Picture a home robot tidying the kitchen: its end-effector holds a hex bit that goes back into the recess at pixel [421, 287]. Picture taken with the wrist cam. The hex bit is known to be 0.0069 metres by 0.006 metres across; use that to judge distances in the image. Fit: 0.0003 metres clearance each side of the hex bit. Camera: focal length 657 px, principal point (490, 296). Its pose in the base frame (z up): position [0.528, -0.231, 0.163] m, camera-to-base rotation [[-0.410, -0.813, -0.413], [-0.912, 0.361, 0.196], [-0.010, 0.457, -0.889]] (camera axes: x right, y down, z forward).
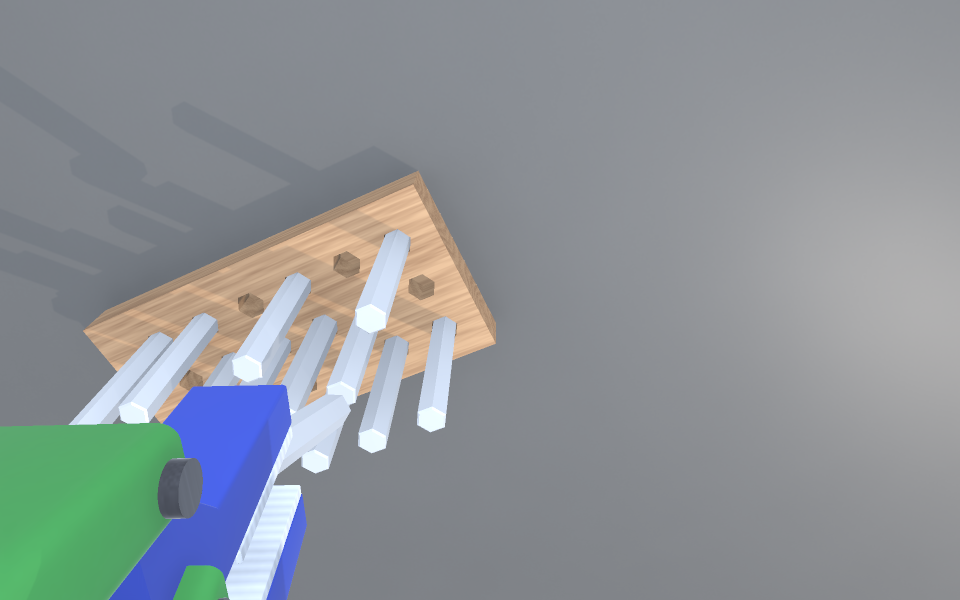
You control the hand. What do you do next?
Tilt the hex bit's rear end 14° right and 20° to the far side, pivoting on its leading end. Roll it 24° counterclockwise, as seen from its rear end. Shift the hex bit 10.7 mm right and 8.4 mm to the near side. Then guide it straight in.

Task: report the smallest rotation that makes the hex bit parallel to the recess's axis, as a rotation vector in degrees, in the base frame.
[-3, -24, 0]

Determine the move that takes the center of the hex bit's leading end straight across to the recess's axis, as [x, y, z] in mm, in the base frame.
[-1.1, -13.6, 0.0]

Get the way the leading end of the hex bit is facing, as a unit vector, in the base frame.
[-0.40, 0.05, -0.92]
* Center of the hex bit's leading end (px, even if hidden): (334, 409)
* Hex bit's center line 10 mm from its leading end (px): (315, 422)
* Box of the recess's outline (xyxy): [408, 274, 434, 299]
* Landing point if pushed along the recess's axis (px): (373, 302)
